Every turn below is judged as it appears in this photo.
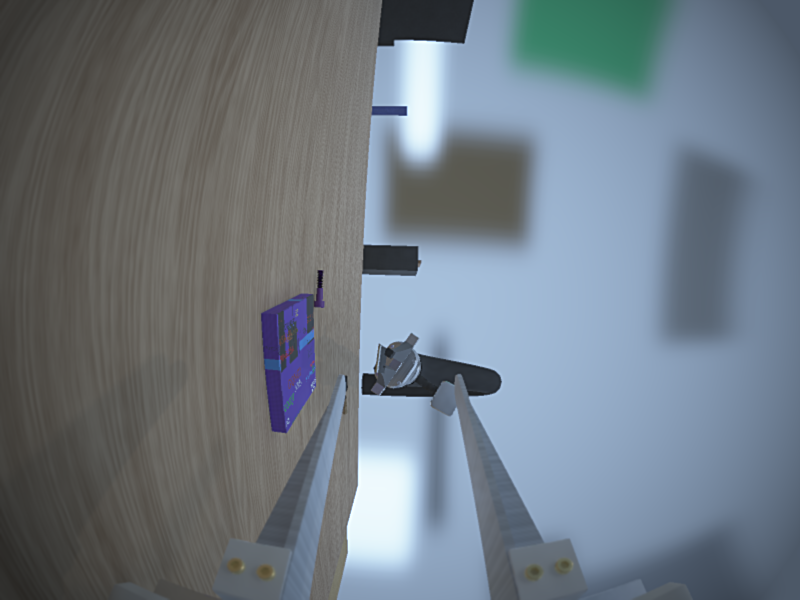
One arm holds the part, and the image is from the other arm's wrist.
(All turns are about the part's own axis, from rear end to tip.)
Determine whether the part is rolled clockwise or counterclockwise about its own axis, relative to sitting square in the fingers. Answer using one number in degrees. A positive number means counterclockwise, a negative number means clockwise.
28
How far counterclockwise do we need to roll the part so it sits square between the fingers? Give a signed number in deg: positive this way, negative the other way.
-28
